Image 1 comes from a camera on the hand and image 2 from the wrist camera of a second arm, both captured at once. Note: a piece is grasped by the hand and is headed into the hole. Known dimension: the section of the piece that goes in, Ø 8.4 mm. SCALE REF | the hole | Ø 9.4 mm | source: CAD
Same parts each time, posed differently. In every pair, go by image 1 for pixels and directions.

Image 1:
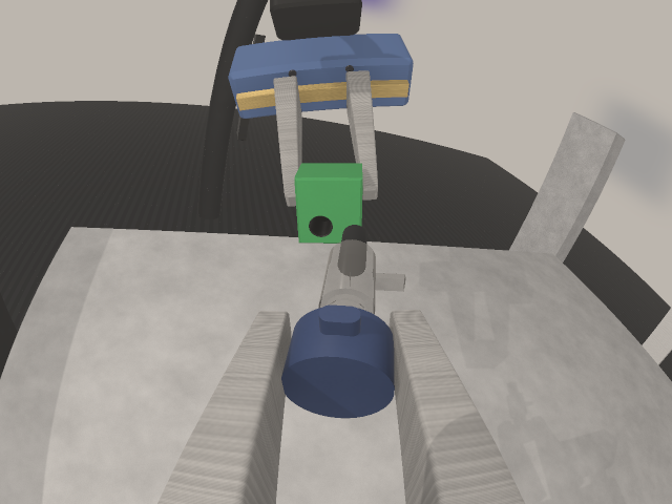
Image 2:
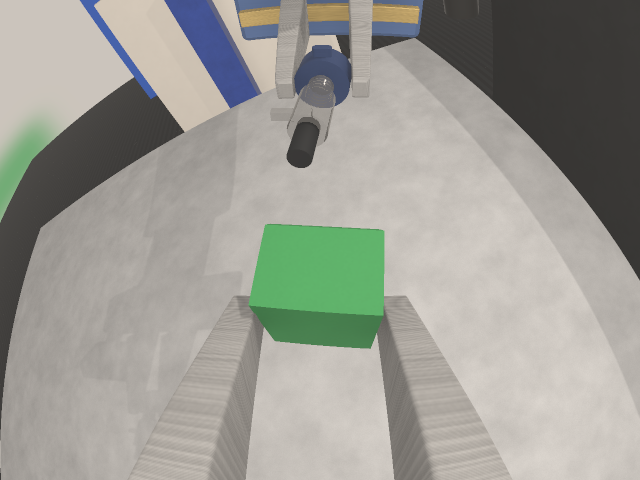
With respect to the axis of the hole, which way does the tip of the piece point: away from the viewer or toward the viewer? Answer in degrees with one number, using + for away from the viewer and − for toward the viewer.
-3
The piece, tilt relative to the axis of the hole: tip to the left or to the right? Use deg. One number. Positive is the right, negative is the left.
3
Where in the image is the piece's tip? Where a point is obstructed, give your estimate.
(355, 234)
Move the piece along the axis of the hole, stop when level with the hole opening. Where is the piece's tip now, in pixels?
(355, 199)
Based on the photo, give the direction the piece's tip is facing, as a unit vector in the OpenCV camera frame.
[0.10, -0.56, 0.82]

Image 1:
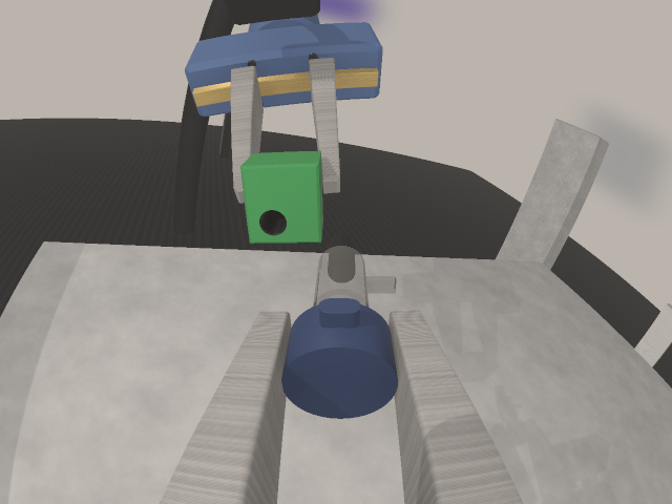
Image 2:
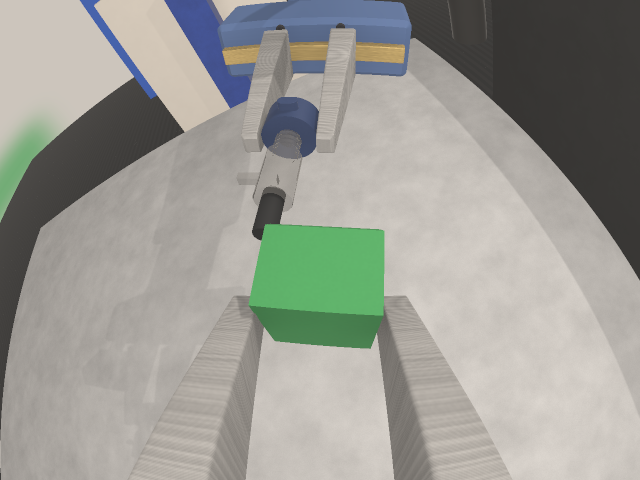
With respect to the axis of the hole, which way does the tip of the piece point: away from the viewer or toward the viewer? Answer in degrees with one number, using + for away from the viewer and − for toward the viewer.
-1
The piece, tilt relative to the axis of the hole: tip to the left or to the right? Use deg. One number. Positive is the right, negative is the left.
1
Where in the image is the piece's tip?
(341, 244)
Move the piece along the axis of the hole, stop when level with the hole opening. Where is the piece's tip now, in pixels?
(341, 229)
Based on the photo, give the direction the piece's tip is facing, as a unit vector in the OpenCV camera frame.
[0.02, -0.49, 0.87]

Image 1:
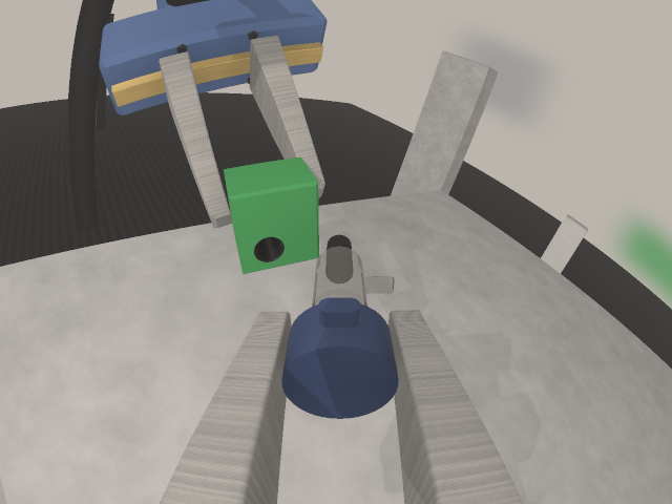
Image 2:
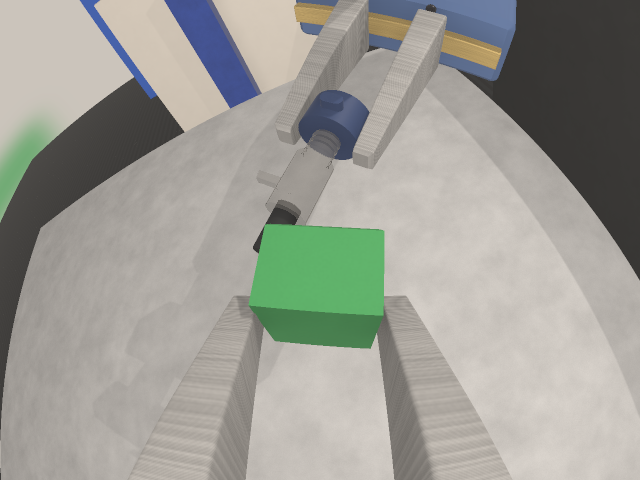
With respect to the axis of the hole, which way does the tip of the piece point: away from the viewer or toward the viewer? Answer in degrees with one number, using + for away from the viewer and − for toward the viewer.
16
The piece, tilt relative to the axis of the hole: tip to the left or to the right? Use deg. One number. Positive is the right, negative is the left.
16
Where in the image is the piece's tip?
(339, 245)
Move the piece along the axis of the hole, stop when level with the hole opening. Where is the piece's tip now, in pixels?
(335, 239)
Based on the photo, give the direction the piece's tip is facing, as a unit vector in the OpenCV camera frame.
[0.00, -0.48, 0.88]

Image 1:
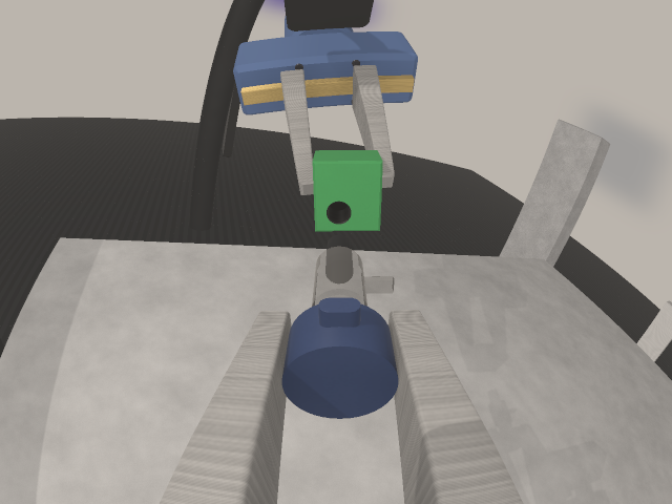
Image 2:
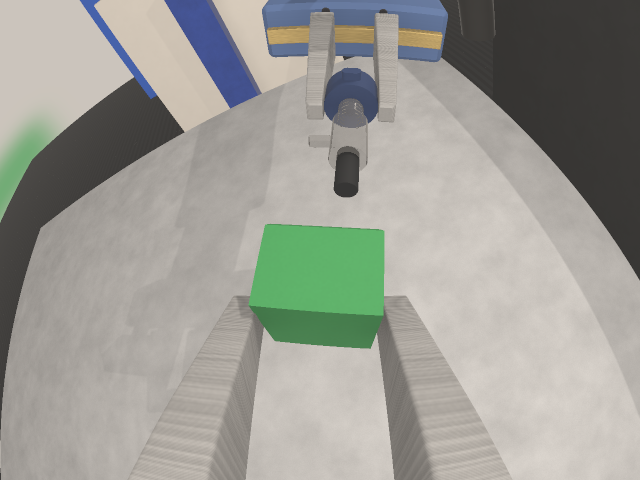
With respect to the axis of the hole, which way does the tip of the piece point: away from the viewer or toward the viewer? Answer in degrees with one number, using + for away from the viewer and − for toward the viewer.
0
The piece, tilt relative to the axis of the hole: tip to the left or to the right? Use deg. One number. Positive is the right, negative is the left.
0
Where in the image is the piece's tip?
(339, 245)
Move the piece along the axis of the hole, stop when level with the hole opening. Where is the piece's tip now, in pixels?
(338, 212)
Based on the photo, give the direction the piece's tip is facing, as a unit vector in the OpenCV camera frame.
[0.00, -0.48, 0.88]
